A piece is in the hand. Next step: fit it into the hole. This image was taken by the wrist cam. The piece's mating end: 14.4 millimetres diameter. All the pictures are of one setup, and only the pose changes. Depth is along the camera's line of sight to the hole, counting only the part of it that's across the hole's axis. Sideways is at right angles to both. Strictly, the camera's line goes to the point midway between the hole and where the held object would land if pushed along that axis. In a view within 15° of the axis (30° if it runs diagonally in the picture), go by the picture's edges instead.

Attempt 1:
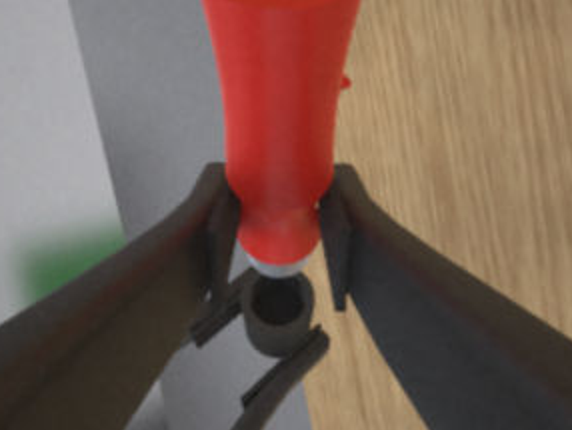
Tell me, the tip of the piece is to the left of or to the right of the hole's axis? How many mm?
0.2 mm right
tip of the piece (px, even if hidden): [278, 247]

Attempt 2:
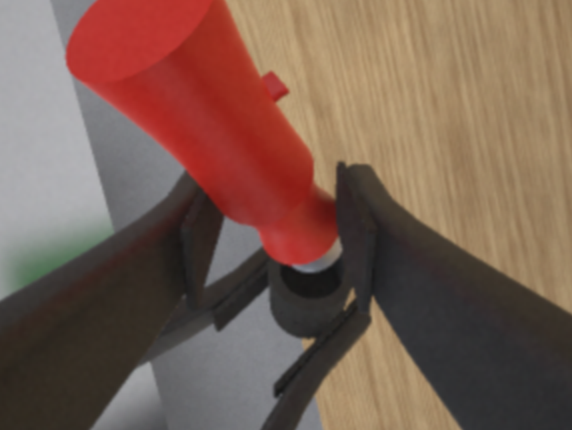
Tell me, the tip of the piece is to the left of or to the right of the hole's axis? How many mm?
0.6 mm left
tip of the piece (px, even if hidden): [313, 241]

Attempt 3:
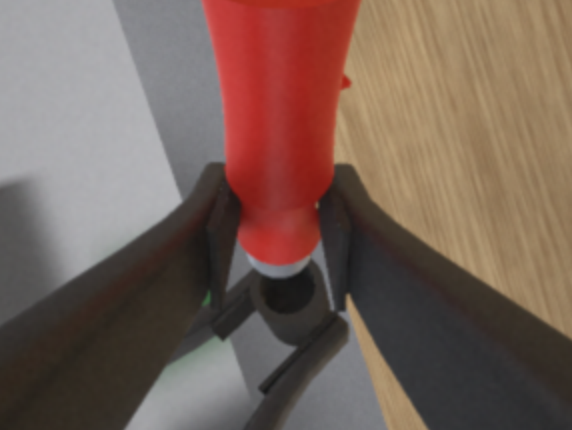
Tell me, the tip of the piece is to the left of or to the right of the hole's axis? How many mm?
1.7 mm right
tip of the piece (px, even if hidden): [278, 247]

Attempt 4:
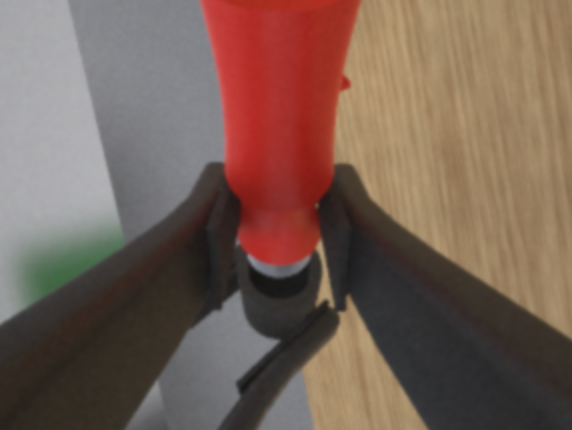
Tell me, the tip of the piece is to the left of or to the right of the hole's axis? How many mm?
0.2 mm left
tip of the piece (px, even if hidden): [279, 247]

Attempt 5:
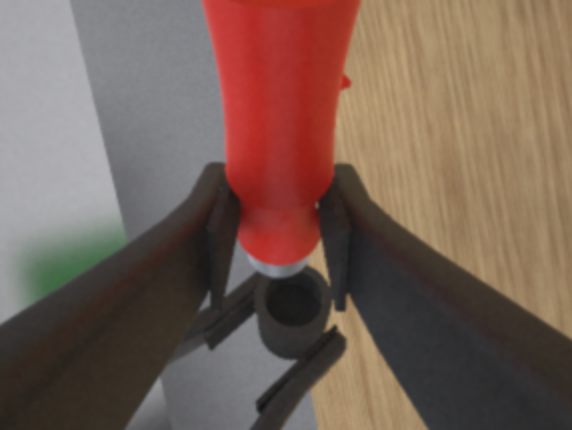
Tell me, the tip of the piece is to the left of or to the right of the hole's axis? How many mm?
4.0 mm left
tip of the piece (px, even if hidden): [278, 247]

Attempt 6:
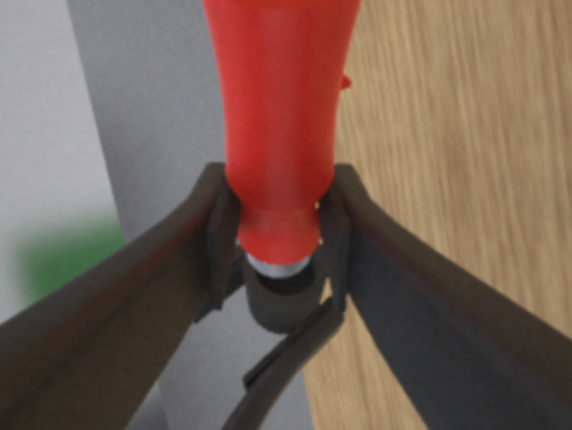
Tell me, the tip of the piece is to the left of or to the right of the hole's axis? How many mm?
1.8 mm left
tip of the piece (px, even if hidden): [278, 247]
